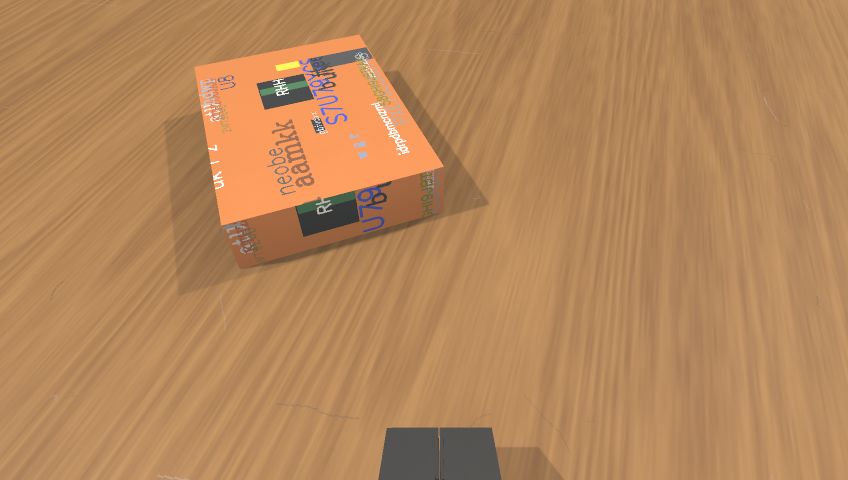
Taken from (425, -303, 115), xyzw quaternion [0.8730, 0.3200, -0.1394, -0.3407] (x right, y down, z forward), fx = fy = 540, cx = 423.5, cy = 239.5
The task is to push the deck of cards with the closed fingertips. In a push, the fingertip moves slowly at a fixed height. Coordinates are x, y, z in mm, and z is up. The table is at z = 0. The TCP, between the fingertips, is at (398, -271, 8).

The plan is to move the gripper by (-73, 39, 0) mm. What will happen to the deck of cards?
It slides along with almost no turn.
